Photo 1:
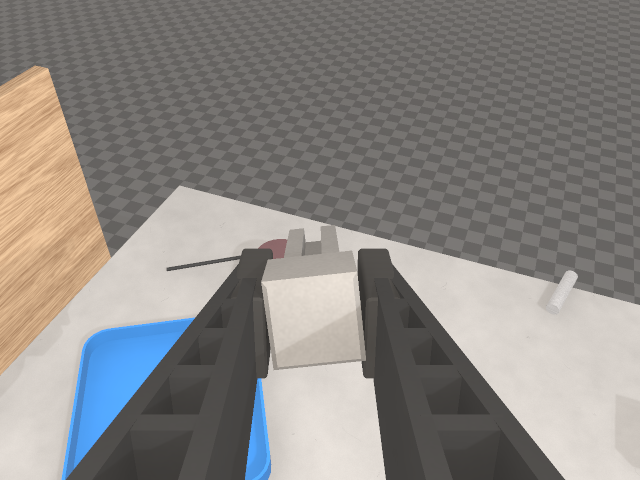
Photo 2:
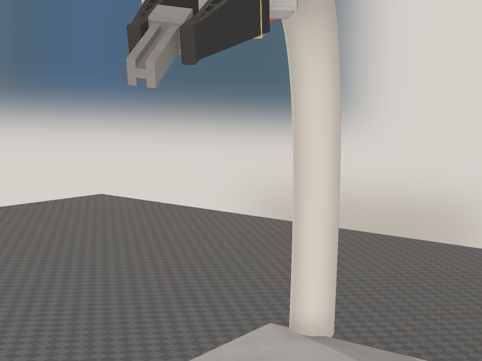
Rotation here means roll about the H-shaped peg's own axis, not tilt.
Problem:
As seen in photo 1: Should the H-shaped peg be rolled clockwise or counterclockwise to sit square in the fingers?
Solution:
clockwise

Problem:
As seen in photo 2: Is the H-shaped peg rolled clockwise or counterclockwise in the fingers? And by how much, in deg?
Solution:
clockwise, 6°

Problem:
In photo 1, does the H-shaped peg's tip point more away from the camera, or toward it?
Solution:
away

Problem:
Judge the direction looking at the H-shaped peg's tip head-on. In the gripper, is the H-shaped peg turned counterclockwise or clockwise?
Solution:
clockwise
